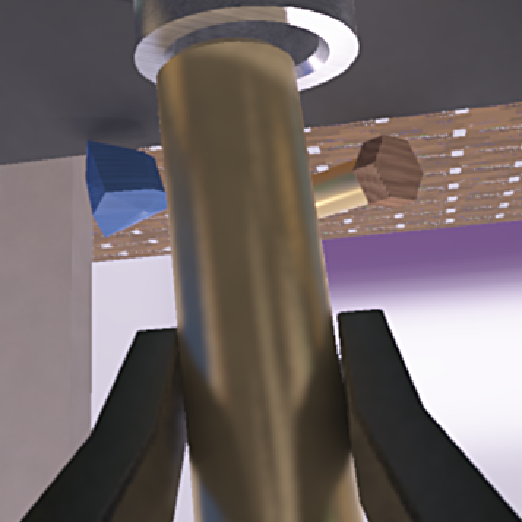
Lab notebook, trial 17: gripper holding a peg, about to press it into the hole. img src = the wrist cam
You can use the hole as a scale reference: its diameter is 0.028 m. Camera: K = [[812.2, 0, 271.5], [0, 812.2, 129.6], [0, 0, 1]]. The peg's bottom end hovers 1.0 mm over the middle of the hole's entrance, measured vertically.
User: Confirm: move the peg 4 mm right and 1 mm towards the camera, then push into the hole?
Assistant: Not yet. Swing the peg's rear end 4° left and 2° away from the camera, pivoting on its tip. Then make that move, and guide it straight in.
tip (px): (224, 65)
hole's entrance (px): (247, 58)
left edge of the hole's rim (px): (174, 62)
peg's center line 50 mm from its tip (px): (256, 330)
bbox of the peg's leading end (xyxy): [165, 37, 282, 89]
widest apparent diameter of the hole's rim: 146 px
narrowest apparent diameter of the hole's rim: 59 px
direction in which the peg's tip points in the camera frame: [-0.13, -0.93, 0.35]
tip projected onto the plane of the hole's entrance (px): (224, 60)
